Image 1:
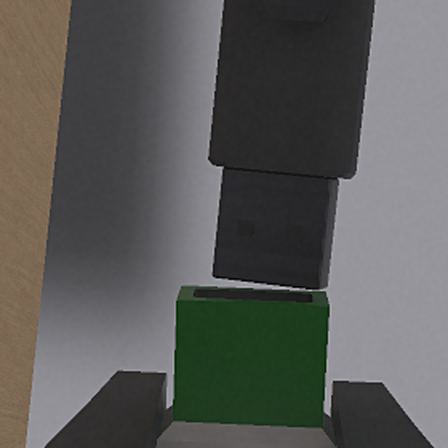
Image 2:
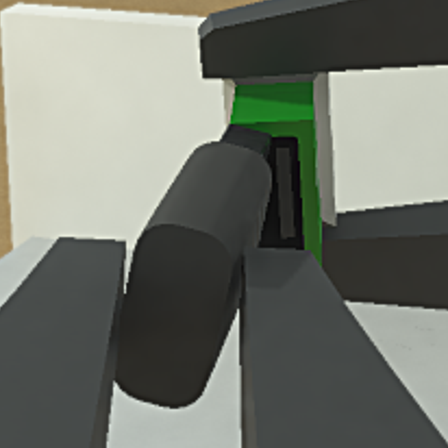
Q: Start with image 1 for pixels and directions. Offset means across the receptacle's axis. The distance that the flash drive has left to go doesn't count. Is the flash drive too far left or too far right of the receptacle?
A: right

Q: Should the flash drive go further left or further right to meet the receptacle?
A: left

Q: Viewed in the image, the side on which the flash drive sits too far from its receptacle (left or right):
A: Right

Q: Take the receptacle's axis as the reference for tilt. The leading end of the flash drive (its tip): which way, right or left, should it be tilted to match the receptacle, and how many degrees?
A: Right, 3°

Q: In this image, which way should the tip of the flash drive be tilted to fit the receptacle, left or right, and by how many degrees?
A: Right, 3 degrees

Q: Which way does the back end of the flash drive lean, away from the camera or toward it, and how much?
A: Away from the camera, 6 degrees.

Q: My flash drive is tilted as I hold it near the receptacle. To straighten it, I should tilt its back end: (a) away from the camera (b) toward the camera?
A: b

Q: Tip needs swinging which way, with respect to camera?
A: Away from the camera.

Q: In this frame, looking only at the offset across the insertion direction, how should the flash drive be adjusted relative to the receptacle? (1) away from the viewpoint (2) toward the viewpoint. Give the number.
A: 2

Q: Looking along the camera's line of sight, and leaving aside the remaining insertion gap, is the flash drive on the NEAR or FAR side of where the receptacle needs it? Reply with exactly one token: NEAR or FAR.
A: FAR

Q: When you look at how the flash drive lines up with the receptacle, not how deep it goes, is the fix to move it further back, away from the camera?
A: No
